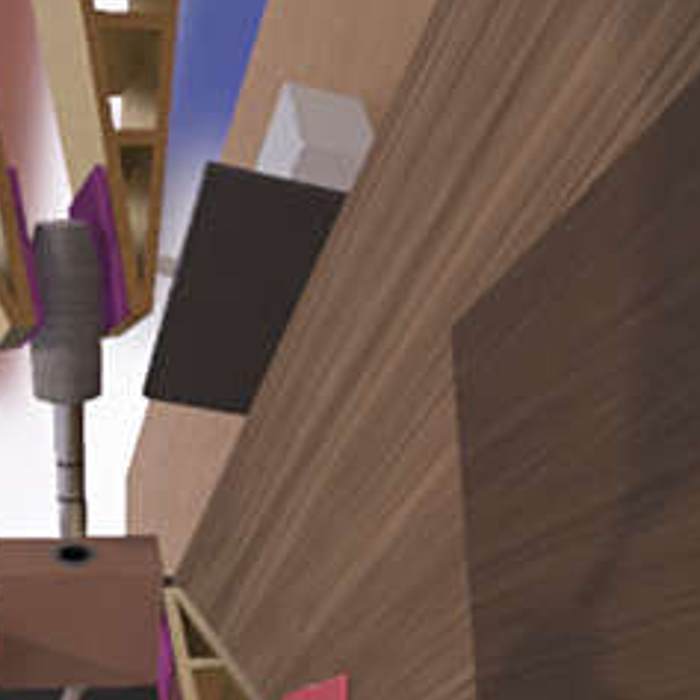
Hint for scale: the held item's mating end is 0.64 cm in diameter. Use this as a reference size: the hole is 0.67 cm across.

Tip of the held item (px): (73, 535)
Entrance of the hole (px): (74, 554)
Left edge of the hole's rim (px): (58, 554)
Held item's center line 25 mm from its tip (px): (68, 419)
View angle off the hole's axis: 58°
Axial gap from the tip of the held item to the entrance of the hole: 4.6 mm
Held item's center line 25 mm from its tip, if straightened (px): (71, 420)
